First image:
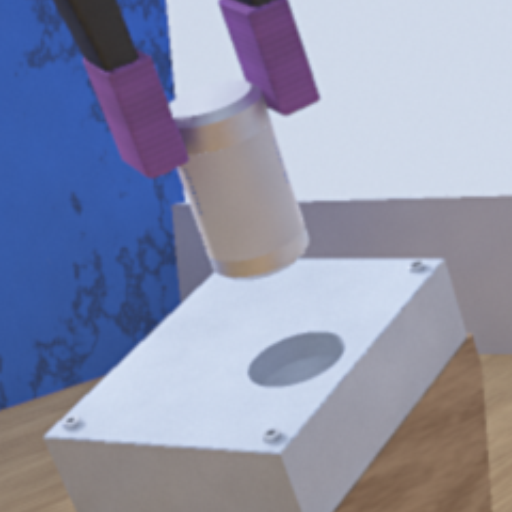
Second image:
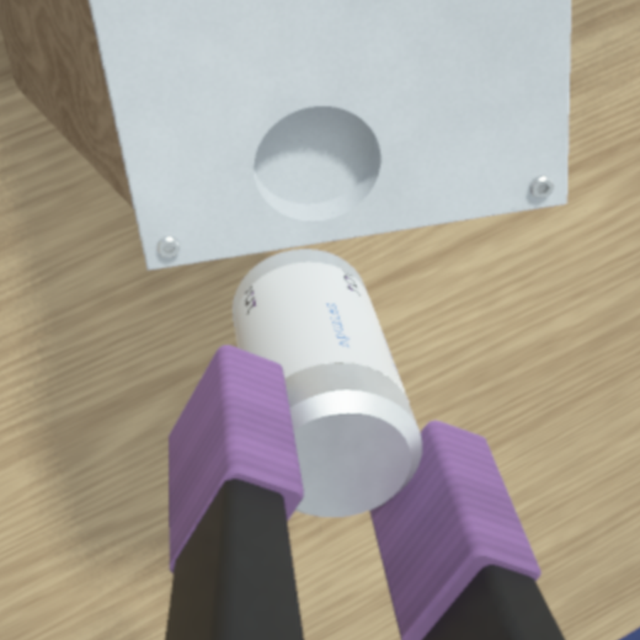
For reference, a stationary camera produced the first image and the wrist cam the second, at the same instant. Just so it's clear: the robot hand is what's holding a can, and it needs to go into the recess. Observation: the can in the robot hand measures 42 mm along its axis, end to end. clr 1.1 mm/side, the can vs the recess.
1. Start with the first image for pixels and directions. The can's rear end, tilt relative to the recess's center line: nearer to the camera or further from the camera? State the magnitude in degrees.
further, 0.5 deg

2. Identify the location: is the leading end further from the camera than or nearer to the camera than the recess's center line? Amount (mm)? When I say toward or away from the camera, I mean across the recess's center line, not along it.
nearer, 12.6 mm

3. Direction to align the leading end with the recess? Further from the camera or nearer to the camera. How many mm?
further, 12.6 mm

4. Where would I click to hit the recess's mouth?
[296, 358]

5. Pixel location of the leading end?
[263, 260]

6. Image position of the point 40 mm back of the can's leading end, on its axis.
[211, 105]

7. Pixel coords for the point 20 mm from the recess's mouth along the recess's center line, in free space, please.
[272, 291]

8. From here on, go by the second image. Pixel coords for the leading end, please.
[297, 300]

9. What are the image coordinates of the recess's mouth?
[317, 165]

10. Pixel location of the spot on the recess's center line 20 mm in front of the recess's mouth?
[333, 212]

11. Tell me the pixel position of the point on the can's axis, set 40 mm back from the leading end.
[339, 457]

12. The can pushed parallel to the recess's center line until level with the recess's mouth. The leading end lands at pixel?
[276, 208]

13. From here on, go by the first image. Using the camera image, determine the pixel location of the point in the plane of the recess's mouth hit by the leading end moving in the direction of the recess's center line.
[305, 380]
